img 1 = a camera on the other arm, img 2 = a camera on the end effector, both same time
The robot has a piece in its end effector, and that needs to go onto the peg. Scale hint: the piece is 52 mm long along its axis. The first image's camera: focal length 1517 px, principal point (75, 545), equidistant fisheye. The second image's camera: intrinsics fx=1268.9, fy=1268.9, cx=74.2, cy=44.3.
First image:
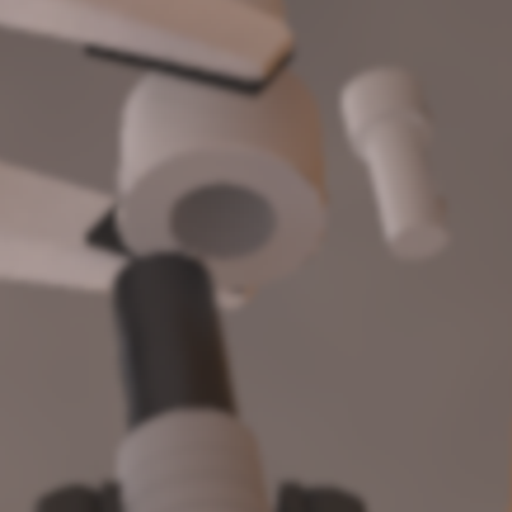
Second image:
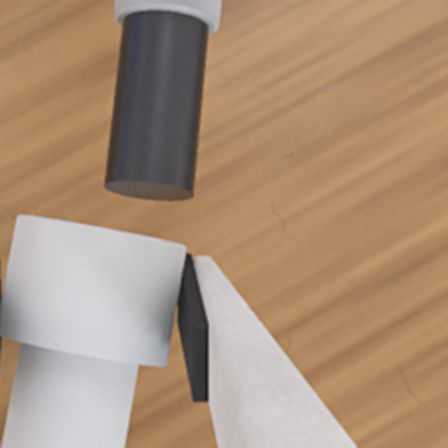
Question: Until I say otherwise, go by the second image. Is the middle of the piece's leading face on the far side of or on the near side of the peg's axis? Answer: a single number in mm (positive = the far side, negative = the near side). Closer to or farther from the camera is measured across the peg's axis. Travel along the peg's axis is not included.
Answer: +7.0
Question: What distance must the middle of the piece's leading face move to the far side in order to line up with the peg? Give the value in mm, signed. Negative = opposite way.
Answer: -7.0
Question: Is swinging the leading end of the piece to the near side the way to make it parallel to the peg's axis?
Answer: no
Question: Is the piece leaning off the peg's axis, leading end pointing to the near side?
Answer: yes
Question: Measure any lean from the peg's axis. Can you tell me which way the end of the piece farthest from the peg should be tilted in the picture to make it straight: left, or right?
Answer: Right
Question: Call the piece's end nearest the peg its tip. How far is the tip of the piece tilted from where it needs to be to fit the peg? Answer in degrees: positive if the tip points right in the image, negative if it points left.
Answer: +4°
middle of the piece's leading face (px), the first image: (222, 222)
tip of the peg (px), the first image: (161, 289)
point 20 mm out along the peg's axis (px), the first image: (143, 172)
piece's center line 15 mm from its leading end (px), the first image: (222, 131)
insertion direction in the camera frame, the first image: [0.07, 0.81, -0.58]
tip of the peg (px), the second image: (148, 191)
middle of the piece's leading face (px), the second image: (101, 230)
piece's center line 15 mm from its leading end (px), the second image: (81, 341)
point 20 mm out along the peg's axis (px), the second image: (132, 346)
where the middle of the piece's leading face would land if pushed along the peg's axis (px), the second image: (105, 196)
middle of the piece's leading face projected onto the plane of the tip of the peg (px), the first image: (228, 251)
